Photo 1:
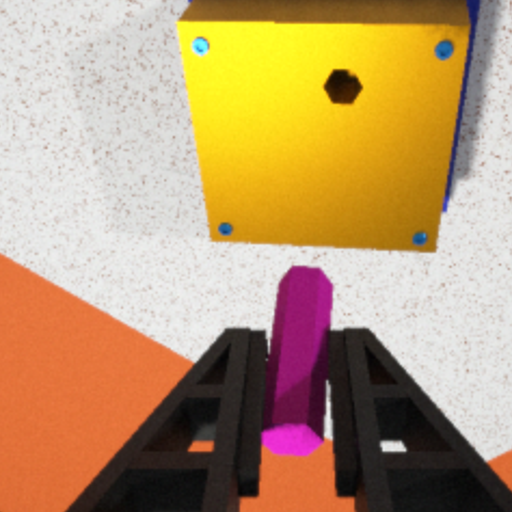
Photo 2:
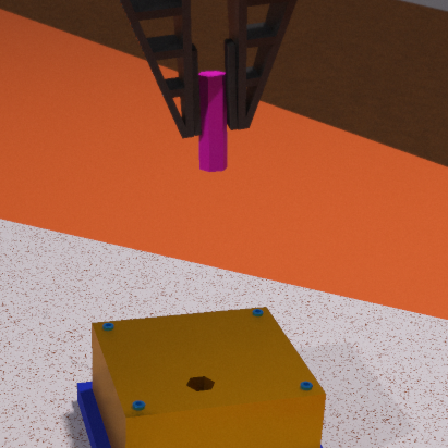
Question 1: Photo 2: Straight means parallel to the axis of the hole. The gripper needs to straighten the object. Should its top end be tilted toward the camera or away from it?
toward

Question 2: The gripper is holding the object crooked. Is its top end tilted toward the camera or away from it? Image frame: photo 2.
away

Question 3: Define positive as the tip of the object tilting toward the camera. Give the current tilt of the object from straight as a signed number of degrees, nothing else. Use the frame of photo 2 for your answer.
3

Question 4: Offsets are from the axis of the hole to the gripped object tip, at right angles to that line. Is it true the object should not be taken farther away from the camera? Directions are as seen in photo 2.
No

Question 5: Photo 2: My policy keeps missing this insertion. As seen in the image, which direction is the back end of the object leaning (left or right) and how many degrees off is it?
Left, 4 degrees

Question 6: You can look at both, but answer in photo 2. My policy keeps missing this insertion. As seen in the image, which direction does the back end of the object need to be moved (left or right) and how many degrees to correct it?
Right, 4 degrees

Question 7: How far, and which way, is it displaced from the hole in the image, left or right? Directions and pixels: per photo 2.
0.8 mm right

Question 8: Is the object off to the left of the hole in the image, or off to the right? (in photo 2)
It's off to the right.

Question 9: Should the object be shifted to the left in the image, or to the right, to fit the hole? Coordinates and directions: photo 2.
It should be shifted to the left.
